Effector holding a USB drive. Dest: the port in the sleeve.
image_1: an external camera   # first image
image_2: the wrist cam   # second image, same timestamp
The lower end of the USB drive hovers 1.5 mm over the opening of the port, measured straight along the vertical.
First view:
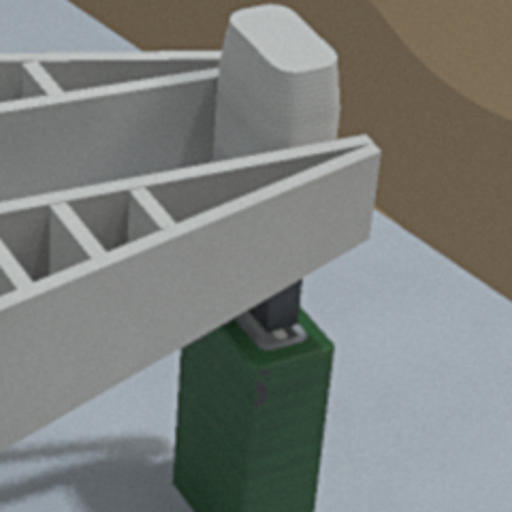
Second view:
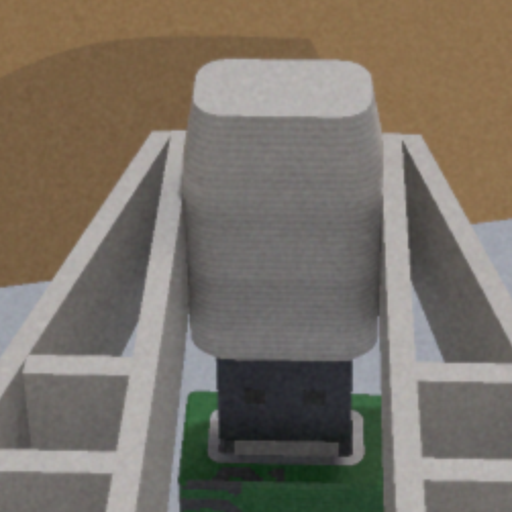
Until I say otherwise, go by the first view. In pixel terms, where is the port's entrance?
(258, 312)
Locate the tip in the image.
(259, 303)
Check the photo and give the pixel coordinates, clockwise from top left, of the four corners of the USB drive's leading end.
(220, 280), (251, 271), (299, 326), (267, 335)
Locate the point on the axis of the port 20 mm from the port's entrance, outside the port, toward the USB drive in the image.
(271, 178)
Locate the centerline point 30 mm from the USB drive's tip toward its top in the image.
(278, 93)
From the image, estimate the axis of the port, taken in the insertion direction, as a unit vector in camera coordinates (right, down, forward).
[-0.11, 0.74, 0.67]
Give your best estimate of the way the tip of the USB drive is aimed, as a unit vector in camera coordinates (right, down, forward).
[-0.11, 0.74, 0.67]
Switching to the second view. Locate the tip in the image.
(285, 424)
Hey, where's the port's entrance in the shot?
(286, 435)
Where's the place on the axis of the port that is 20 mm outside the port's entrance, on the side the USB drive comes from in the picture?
(284, 268)
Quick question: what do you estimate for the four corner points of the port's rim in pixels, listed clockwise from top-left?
(221, 415), (352, 417), (352, 457), (217, 454)
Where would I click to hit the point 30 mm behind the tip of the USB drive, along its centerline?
(283, 160)
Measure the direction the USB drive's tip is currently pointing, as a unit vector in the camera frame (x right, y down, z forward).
[0.01, 0.87, 0.50]
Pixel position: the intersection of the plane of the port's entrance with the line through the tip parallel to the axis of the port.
(285, 436)
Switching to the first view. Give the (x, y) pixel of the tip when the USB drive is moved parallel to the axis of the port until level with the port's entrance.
(258, 312)
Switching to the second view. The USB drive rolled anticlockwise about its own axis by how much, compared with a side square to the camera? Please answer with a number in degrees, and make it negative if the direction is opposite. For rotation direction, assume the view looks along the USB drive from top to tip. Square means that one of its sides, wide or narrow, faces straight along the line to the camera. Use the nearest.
-2
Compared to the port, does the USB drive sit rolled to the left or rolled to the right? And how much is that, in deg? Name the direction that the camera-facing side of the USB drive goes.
0°
